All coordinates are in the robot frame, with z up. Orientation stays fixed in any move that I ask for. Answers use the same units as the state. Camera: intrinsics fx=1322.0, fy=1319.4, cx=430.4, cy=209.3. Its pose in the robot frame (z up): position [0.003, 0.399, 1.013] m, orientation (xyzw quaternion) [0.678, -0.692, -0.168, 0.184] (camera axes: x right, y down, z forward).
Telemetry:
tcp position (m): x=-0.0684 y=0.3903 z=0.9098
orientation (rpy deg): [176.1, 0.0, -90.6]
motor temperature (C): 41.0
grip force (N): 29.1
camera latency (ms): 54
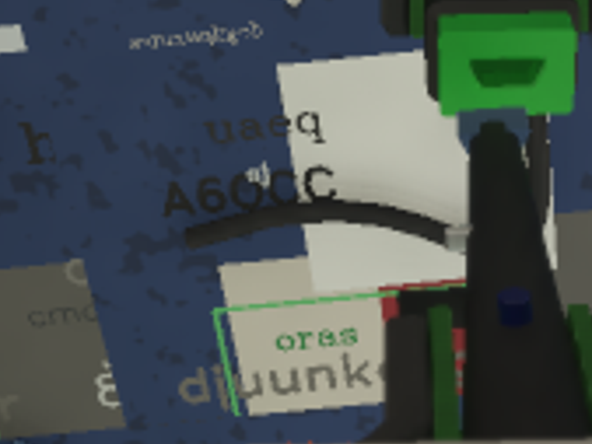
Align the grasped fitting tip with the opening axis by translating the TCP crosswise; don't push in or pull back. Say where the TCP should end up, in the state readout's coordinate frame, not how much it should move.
x=-0.0644 y=0.3879 z=0.9098
